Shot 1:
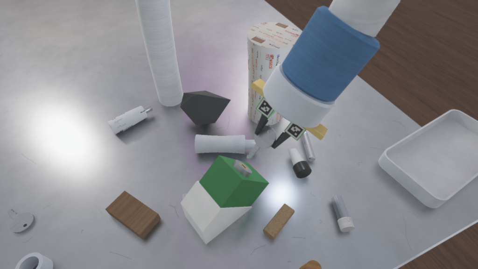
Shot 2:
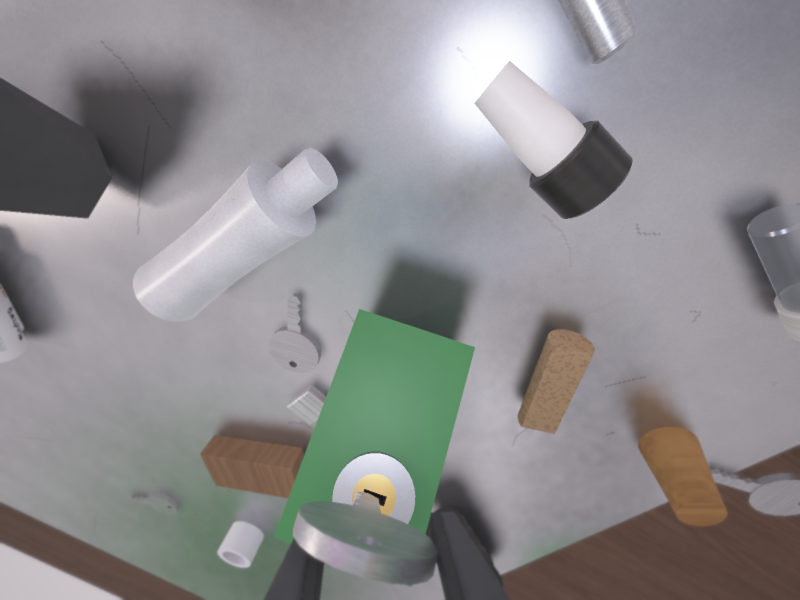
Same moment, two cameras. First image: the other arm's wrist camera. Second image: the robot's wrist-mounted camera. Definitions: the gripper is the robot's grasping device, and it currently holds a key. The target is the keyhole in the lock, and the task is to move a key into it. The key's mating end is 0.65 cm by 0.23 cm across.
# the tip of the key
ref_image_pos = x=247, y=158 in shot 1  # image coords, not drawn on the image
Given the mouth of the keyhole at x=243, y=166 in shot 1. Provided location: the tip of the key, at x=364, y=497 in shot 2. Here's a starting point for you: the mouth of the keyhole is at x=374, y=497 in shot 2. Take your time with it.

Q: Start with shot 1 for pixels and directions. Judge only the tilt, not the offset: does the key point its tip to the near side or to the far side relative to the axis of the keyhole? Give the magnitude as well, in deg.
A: far side, 1 degree
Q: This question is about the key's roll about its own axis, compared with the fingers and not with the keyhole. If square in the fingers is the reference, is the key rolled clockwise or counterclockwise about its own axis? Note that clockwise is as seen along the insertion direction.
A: clockwise
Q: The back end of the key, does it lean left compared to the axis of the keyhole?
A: no
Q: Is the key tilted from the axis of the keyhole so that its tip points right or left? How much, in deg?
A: left, 2 degrees
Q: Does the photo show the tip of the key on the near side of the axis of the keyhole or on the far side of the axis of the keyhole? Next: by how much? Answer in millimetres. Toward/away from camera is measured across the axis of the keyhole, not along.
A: far side, 2.1 mm
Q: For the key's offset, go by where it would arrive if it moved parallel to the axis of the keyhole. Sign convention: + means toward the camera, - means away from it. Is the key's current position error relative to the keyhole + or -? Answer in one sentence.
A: The error is -.
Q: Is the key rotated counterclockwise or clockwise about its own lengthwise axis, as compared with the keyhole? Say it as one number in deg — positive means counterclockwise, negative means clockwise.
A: 3
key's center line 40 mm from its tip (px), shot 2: x=366, y=552
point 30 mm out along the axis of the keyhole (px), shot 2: x=373, y=526
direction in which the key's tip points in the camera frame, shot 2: [-0.09, 0.27, 0.96]
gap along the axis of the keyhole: 9.5 mm
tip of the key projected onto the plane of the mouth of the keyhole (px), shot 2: x=365, y=490
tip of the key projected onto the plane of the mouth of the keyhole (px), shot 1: x=242, y=164
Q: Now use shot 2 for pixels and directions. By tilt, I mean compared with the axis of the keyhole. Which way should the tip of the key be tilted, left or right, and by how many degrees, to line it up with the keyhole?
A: Right, 2 degrees
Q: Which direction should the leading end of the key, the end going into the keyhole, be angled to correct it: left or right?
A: right
